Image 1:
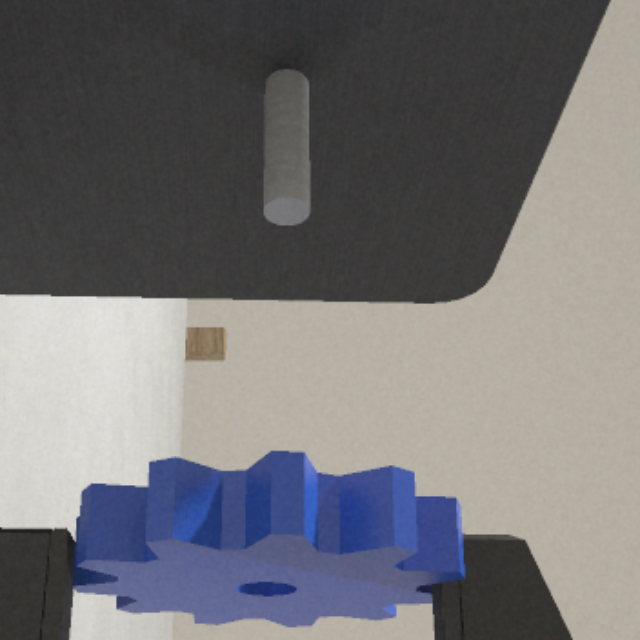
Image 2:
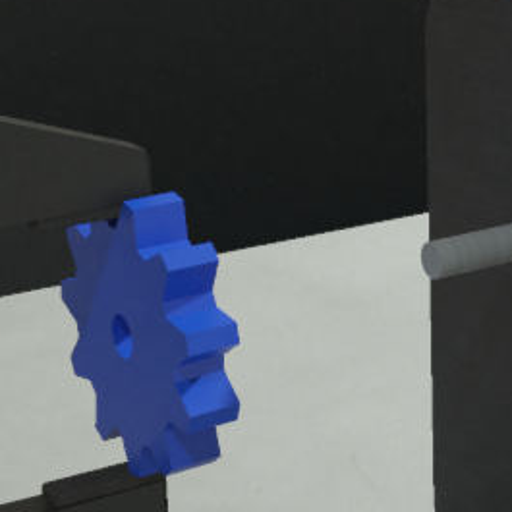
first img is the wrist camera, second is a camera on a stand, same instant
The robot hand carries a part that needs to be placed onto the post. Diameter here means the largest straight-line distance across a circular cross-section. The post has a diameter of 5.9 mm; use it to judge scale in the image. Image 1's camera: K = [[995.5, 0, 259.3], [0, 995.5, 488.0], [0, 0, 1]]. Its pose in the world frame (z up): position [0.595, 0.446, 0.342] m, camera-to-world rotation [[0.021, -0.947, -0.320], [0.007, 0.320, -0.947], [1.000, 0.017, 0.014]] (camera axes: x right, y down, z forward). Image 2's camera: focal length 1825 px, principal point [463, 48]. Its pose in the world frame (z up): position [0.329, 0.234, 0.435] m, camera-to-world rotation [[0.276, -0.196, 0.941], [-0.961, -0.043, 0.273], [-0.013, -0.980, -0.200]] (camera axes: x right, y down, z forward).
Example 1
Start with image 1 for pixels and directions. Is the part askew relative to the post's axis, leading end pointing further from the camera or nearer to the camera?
Nearer
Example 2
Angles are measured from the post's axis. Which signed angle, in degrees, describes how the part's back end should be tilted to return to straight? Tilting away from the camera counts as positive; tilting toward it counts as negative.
-1.7°
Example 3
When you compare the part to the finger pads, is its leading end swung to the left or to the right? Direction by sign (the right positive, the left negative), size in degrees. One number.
0.0
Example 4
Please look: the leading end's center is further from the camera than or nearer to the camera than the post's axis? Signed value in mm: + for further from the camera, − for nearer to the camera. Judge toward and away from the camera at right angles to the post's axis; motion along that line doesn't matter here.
-3.8
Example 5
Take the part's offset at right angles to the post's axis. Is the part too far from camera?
No
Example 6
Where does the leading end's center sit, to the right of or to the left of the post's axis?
Left
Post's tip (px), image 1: [286, 211]
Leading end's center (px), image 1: [267, 519]
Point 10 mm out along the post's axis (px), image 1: [286, 279]
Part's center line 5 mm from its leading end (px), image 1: [267, 564]
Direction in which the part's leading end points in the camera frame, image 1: [0.01, -0.95, 0.33]
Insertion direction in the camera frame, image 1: [0.01, -0.94, 0.35]
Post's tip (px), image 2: [431, 260]
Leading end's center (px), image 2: [170, 324]
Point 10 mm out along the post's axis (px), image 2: [376, 273]
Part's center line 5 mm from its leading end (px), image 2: [139, 331]
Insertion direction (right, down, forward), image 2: [0.82, -0.12, 0.55]
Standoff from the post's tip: 42.7 mm
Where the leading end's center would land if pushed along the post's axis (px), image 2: [418, 268]
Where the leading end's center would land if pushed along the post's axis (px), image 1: [270, 193]
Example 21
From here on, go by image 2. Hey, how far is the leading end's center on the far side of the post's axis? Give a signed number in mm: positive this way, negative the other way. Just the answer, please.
4.2
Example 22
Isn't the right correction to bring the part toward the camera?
Yes
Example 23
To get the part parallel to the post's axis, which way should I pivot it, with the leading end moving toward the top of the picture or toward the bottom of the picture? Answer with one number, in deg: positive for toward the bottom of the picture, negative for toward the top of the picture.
0.6
